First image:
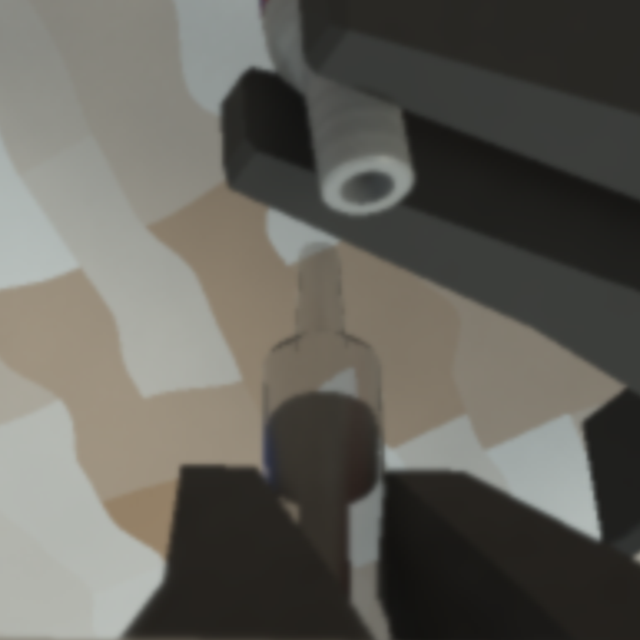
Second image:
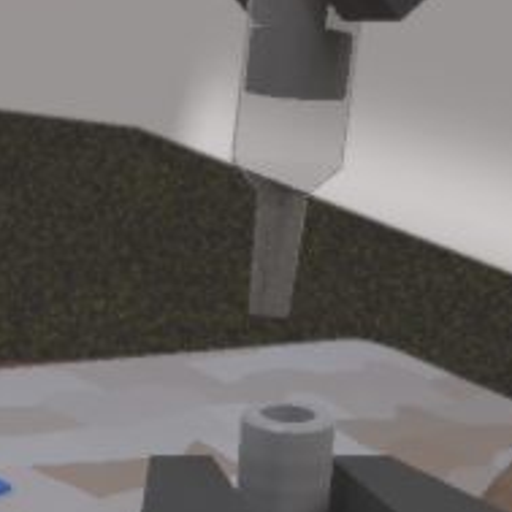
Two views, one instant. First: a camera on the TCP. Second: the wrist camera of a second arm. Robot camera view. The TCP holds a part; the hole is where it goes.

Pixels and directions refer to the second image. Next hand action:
Swing the part's rear end 3° left and 11° to the near side, pivoting on its tip. Move the part 2.7 mm right and 5.7 mm to the near side. Then guide it straight in.
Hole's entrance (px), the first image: (367, 188)
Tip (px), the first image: (319, 255)
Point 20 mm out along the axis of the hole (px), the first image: (395, 349)
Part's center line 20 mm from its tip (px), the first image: (321, 407)
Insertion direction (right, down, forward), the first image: [-0.04, -0.87, 0.49]
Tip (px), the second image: (267, 314)
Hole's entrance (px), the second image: (288, 413)
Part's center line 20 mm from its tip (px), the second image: (291, 117)
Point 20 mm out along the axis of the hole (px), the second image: (301, 218)
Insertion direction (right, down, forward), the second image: [0.00, 0.93, 0.36]
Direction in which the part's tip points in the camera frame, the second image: [-0.09, 0.98, 0.19]
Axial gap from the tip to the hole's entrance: 8.8 mm
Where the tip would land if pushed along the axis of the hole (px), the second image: (262, 395)
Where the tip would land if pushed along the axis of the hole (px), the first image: (308, 186)

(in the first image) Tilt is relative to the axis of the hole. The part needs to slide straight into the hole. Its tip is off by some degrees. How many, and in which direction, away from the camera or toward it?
10 degrees, away from the camera.

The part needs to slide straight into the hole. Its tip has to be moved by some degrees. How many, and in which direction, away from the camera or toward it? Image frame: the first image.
10 degrees, toward the camera.
